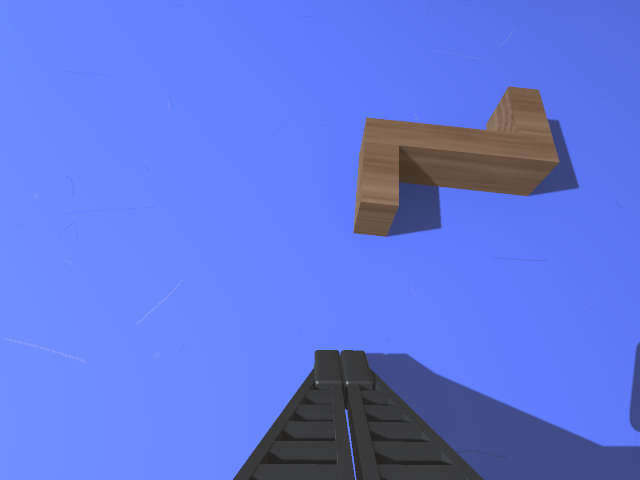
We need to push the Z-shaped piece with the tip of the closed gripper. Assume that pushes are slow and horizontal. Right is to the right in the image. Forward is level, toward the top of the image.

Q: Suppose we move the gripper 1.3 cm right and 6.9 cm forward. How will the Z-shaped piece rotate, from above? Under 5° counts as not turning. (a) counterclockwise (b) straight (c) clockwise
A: c
